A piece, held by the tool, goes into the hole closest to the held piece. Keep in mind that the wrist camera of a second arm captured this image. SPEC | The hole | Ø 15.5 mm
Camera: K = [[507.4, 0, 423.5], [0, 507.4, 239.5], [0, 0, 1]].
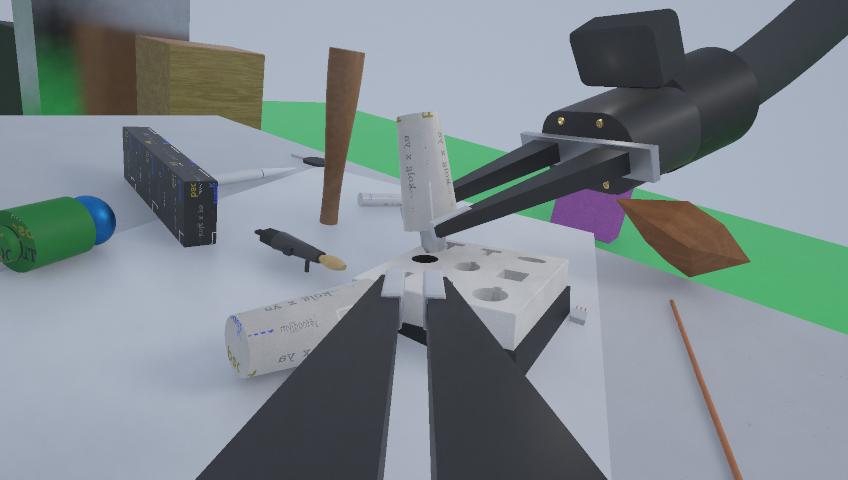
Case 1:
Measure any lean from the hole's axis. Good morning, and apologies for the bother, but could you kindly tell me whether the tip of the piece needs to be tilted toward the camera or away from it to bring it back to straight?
Away

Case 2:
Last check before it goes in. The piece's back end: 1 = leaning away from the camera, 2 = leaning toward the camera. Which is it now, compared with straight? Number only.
1

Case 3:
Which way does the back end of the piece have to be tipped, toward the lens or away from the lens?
Toward the lens

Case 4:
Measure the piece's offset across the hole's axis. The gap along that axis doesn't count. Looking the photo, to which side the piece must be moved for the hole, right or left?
Left

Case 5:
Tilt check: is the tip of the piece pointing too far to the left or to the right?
right
